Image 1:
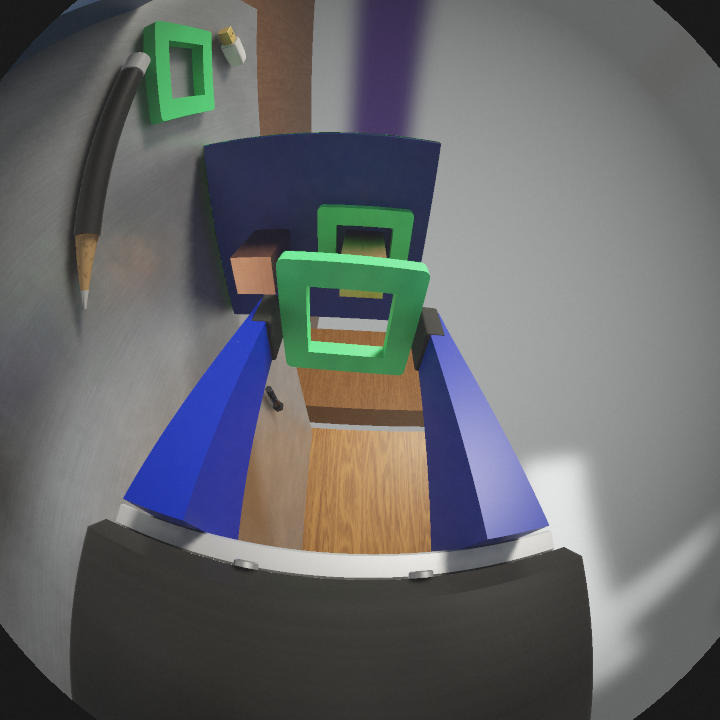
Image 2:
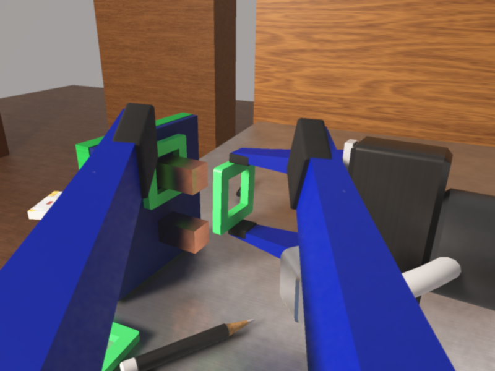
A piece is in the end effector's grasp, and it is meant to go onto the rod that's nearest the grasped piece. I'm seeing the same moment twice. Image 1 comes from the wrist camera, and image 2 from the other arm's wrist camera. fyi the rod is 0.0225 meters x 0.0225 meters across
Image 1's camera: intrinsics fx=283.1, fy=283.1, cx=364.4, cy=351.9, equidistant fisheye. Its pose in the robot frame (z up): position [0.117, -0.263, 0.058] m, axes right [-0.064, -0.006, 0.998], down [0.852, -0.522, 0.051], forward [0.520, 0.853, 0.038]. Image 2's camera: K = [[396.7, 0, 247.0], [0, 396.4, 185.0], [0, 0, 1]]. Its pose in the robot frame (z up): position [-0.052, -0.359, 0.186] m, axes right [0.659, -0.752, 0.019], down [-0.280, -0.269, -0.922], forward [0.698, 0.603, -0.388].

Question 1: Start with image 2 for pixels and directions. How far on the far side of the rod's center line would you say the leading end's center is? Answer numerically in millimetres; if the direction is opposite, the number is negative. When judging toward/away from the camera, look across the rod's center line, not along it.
2
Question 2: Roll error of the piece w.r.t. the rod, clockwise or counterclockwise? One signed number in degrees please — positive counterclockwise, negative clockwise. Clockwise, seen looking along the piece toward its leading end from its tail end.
-2
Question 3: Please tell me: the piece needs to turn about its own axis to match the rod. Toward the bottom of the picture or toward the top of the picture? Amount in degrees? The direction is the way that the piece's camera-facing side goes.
2° down
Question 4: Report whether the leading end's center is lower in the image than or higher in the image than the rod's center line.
lower
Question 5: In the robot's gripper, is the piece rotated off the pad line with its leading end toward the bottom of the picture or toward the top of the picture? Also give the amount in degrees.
Unclear from this view: somewhere between 15° up and 15° down. A closer look or another angle would help.
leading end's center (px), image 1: [349, 314]
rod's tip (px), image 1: [362, 279]
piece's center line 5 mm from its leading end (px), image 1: [348, 322]
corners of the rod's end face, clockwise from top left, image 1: [340, 257], [386, 260], [382, 298], [339, 296]
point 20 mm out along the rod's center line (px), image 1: [361, 301]
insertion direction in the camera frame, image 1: [0.01, -0.70, 0.71]
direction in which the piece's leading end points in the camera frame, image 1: [0.01, -0.70, 0.72]
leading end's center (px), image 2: [231, 191]
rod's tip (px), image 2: [200, 178]
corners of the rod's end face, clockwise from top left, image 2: [191, 170], [207, 162], [207, 186], [192, 195]
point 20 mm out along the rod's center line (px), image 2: [220, 183]
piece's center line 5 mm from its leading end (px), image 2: [236, 192]
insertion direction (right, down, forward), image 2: [-0.88, -0.20, 0.43]
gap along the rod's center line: 30 mm
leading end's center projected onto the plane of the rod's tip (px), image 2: [200, 183]
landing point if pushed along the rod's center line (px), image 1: [352, 278]
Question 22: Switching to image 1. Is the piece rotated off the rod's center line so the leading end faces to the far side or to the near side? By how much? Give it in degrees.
0°
